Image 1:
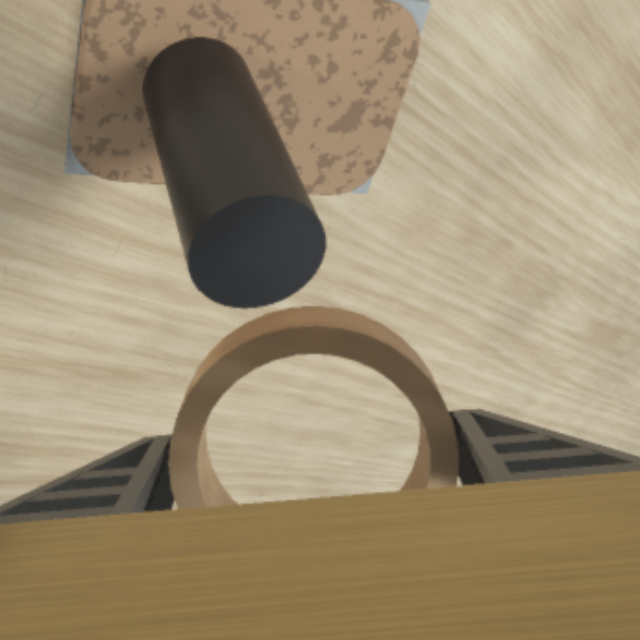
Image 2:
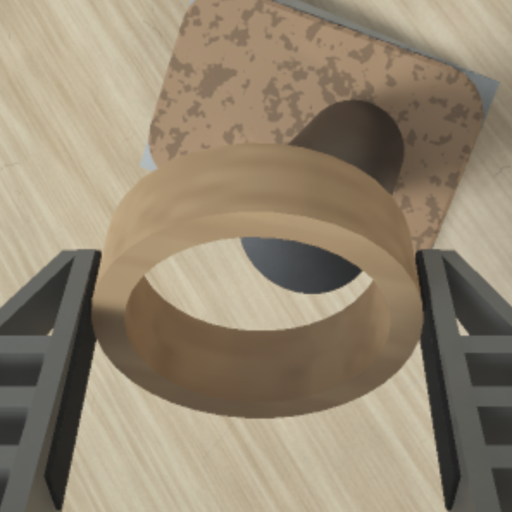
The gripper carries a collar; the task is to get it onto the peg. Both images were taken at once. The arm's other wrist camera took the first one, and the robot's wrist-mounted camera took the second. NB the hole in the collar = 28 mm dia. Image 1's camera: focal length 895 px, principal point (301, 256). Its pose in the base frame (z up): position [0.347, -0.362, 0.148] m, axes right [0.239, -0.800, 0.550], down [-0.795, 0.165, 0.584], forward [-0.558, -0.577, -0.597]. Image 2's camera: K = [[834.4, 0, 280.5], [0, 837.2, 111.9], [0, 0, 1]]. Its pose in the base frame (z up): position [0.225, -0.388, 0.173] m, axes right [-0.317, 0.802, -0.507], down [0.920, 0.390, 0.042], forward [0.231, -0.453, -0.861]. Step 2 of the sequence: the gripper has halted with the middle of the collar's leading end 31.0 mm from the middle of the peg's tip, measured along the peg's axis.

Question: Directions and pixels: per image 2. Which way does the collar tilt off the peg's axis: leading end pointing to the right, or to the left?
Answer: left
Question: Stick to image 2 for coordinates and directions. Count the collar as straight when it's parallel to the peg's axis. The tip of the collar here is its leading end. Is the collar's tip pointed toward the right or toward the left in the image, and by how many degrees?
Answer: Toward the left, 10.8°
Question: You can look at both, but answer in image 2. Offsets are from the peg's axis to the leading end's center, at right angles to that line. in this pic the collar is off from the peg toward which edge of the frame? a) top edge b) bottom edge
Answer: a
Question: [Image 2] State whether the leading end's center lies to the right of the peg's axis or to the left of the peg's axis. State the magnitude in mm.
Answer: 0 mm
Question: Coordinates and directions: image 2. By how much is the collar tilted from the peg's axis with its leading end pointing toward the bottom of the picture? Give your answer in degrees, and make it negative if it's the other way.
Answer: -29.0
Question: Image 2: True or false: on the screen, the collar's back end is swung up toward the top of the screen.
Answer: False
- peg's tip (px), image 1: (258, 254)
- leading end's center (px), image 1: (312, 434)
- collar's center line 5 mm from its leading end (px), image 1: (313, 449)
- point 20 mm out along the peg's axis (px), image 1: (290, 343)
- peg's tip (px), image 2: (306, 226)
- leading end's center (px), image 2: (259, 255)
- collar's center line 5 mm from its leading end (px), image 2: (258, 290)
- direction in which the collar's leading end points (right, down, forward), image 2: [0.00, -0.63, 0.78]
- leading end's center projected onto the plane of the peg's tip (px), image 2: (308, 186)
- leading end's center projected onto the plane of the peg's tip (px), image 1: (260, 285)
